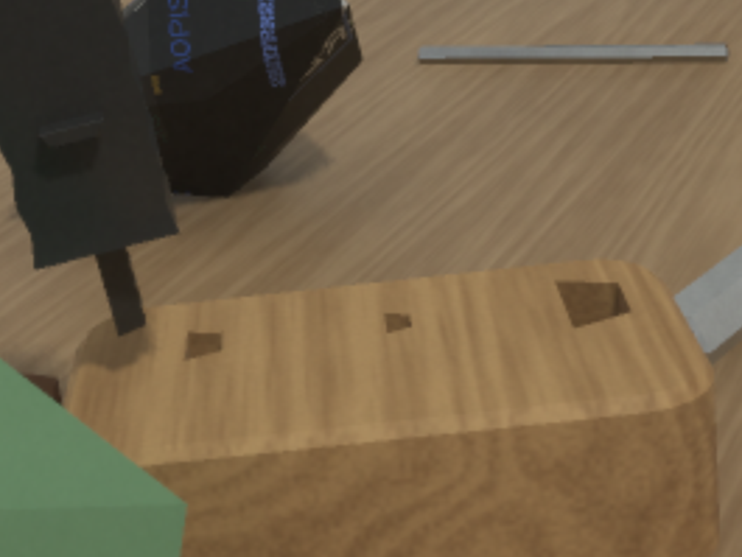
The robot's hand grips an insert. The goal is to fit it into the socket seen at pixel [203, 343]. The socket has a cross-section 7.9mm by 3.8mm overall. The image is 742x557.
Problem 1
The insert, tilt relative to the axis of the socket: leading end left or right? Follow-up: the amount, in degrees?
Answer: Right, 6 degrees
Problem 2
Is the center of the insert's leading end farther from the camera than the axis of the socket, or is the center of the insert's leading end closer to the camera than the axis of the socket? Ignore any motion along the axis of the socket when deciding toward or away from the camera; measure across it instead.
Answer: Closer
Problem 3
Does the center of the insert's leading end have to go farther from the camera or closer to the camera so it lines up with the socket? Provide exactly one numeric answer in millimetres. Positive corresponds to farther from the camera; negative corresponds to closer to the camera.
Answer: 4.4
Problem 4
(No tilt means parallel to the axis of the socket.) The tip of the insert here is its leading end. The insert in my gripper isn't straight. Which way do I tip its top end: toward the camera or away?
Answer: Away from the camera.
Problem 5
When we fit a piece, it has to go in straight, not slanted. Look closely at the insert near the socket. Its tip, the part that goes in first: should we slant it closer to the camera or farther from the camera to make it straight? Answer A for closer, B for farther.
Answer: A
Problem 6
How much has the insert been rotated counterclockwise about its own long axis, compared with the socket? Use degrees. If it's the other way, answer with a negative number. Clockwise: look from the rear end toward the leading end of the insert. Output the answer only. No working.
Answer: 7
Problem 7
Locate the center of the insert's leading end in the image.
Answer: (131, 320)
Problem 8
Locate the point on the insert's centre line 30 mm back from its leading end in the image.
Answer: (53, 45)
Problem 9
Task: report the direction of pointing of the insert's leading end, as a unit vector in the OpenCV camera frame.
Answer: [0.21, 0.88, 0.41]
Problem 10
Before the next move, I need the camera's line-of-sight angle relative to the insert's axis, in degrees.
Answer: 65 degrees
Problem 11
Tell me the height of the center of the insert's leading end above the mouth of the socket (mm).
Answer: 5.5 mm
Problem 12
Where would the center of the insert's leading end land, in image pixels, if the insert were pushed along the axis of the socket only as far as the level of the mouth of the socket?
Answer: (138, 369)
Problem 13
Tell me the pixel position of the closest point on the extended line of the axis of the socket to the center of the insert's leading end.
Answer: (196, 294)
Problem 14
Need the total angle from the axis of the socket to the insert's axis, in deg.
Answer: 7 degrees
